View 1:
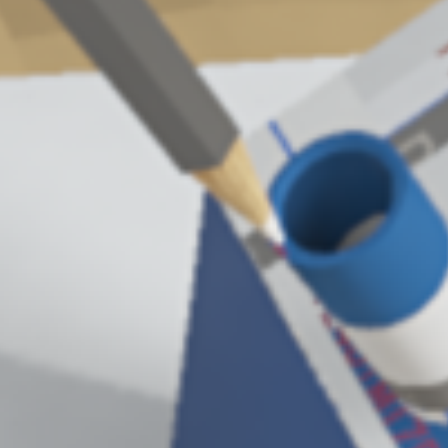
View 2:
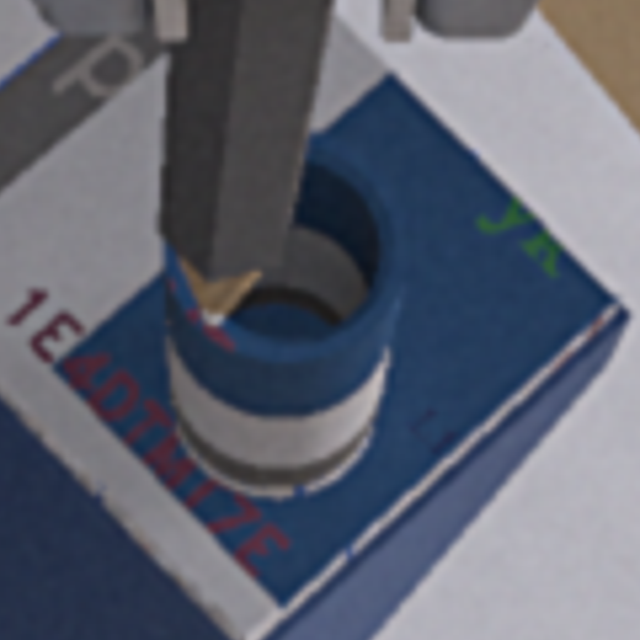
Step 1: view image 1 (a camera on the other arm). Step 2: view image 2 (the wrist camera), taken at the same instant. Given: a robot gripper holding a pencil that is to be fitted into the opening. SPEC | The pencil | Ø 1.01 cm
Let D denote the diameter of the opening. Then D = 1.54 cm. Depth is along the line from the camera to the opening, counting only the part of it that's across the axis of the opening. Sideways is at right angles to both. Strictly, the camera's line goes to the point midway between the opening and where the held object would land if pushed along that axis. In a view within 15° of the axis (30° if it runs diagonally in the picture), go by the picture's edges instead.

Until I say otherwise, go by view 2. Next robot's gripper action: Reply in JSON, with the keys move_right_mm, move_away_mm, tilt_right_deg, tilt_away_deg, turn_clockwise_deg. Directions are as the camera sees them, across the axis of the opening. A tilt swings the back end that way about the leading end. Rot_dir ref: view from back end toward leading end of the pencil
{"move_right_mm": 5.6, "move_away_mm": 6.8, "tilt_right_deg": -2, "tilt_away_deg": 0, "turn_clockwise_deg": 0}
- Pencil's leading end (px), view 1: (278, 240)
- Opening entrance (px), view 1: (333, 197)
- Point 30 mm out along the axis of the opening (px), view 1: (231, 64)
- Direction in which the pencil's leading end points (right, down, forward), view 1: [0.47, 0.50, 0.72]
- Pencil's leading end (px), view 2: (212, 320)
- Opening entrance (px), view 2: (286, 243)
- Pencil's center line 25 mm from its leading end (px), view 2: (227, 211)
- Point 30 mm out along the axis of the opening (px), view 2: (297, 98)
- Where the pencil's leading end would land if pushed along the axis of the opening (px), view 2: (212, 321)
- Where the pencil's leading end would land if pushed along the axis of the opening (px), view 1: (279, 240)
